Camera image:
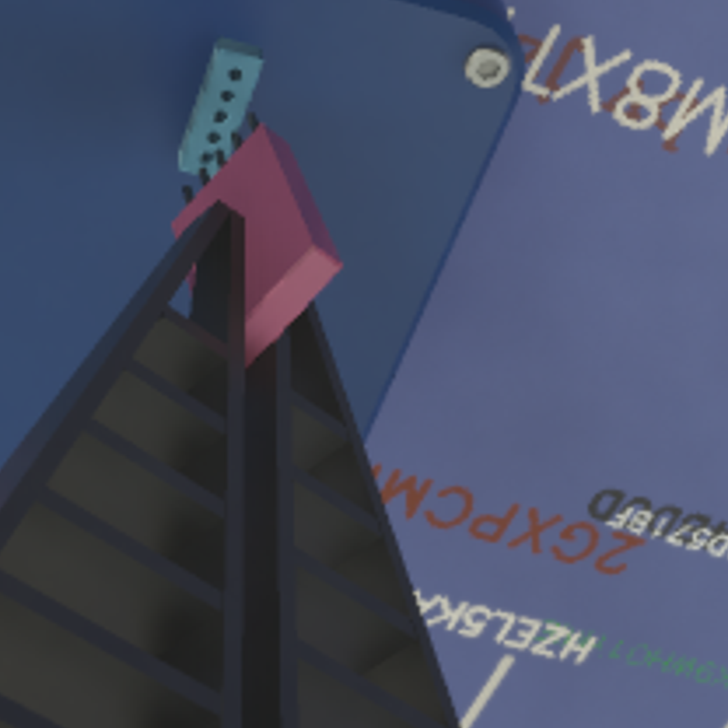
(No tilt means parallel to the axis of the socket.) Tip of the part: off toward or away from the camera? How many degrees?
Away, 6°
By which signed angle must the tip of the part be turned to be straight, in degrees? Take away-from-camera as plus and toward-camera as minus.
-6°
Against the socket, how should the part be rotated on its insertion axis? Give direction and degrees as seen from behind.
Anticlockwise 24°
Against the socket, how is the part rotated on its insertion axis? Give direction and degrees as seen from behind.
Clockwise 24°
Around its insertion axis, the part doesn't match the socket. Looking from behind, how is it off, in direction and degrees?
Clockwise by 24°
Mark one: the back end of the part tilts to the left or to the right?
right
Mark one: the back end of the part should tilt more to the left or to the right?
left
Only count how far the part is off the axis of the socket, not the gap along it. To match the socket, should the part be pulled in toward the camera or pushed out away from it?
Pulled in
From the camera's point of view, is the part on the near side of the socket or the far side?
The far side.
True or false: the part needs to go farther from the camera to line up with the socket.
False
